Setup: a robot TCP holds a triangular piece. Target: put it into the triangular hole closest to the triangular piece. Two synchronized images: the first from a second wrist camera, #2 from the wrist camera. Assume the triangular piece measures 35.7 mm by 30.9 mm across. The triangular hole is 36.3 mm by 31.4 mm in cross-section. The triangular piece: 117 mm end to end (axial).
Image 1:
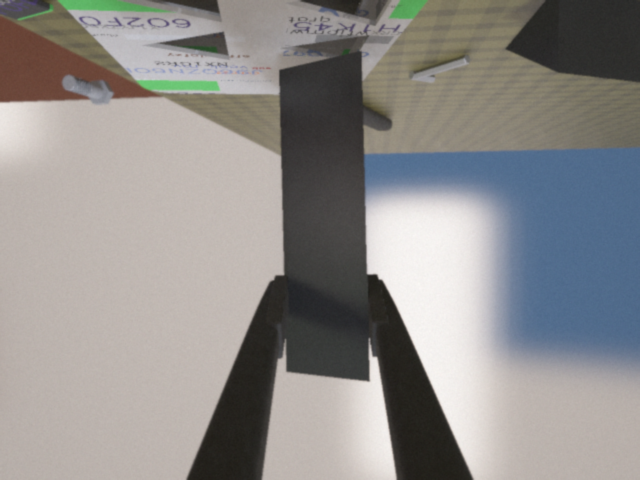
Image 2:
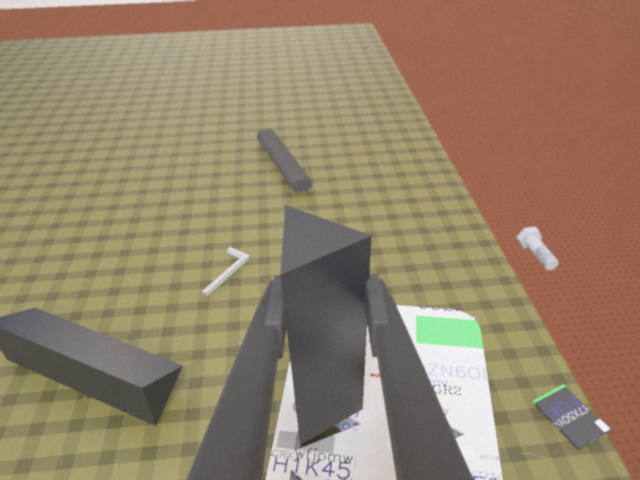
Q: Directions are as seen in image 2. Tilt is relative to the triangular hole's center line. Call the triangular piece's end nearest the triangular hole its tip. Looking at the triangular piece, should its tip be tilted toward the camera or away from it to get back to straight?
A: toward

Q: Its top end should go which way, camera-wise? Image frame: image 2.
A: Away from the camera.

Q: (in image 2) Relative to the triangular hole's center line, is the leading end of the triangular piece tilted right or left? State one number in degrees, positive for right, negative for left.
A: 1

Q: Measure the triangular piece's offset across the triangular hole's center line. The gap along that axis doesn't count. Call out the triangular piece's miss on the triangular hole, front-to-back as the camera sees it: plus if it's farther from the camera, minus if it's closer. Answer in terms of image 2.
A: +1.0 mm

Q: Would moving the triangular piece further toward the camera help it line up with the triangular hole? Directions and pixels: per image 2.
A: Yes

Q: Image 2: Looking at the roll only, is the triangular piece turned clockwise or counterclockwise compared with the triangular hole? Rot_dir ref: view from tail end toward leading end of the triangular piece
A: counterclockwise

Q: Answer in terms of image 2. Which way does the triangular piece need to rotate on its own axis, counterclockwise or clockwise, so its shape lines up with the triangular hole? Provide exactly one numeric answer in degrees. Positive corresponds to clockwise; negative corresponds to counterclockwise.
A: 7
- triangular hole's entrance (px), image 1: (333, 49)
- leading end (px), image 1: (332, 68)
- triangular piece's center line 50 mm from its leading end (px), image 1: (335, 196)
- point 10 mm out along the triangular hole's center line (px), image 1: (333, 75)
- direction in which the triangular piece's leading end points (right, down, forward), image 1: [-0.02, -1.00, 0.01]
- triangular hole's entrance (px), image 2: (320, 419)
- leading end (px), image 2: (321, 409)
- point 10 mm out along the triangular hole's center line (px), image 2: (319, 408)
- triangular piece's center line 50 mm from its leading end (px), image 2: (318, 350)
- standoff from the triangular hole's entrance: 6.9 mm
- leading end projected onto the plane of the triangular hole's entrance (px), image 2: (321, 417)
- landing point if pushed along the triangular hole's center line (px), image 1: (331, 50)

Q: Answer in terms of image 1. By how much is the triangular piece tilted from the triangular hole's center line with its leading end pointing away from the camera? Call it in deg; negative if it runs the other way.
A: 4
